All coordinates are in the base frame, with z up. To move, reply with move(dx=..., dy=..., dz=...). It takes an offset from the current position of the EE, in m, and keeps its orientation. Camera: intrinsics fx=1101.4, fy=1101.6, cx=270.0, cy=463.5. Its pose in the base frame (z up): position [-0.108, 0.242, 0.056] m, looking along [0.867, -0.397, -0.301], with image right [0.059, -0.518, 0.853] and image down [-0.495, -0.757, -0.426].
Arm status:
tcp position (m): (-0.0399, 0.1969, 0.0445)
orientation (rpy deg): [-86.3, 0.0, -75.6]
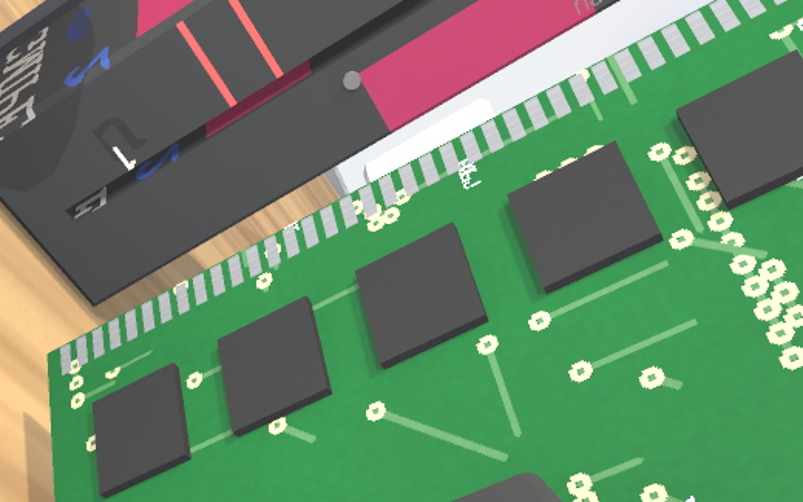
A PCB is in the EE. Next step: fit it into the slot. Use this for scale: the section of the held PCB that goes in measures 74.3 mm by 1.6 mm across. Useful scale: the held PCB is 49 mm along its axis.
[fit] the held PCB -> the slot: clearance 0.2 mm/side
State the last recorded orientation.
[-86.3, 0.0, -75.6]

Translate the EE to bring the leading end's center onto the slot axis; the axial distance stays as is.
move(dx=0.0000, dy=0.0001, dz=0.0000)
